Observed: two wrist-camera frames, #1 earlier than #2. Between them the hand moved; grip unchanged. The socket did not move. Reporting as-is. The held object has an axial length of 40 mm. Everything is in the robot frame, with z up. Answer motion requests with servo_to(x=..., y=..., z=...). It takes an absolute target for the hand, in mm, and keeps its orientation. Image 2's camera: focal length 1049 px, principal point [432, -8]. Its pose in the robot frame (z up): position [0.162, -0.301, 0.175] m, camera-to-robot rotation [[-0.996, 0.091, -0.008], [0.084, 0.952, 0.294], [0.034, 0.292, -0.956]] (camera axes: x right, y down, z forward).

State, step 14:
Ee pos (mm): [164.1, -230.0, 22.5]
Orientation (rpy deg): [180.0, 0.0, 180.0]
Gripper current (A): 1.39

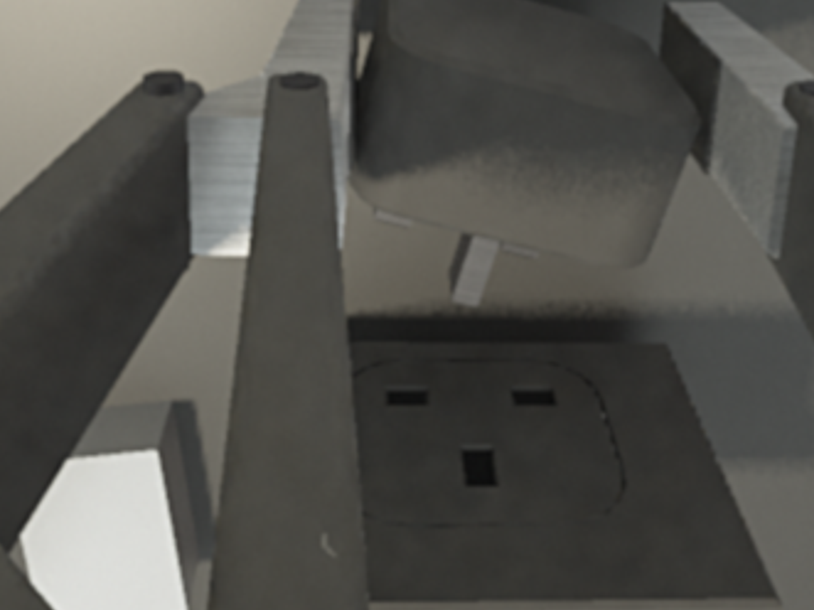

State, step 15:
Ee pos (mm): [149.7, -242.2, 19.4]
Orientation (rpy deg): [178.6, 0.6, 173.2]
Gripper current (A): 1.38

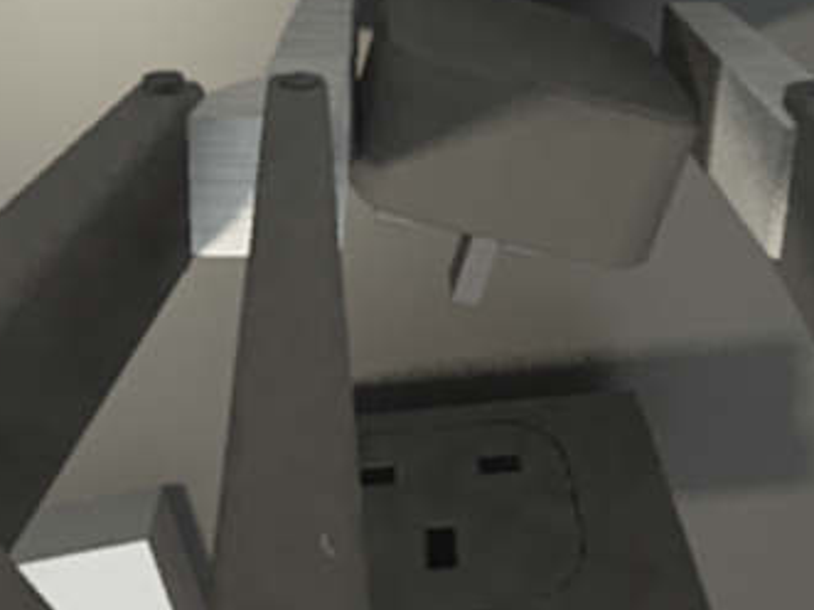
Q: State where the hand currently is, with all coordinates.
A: [149.7, -242.2, 19.4]
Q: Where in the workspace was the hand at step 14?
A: [164.1, -230.0, 22.5]
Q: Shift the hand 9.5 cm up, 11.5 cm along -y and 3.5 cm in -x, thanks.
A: servo_to(x=114.7, y=-357.2, z=114.4)
